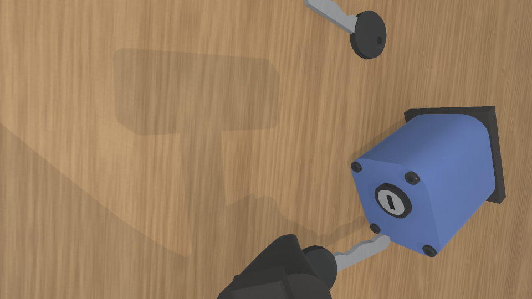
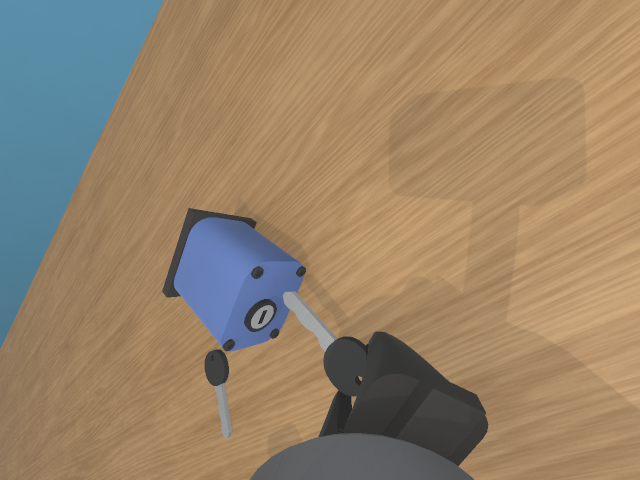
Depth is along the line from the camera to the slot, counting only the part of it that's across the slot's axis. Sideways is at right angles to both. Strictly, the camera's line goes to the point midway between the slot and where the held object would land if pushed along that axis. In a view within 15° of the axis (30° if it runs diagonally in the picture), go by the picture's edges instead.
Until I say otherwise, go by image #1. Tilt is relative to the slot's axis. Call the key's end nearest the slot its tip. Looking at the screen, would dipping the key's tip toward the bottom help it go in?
No
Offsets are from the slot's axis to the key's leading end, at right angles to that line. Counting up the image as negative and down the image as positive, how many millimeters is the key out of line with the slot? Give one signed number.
+10.8 mm
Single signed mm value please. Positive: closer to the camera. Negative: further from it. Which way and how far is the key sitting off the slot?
-14.1
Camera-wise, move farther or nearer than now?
Nearer
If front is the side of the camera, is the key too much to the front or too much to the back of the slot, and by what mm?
Too much to the back, 14.1 mm.
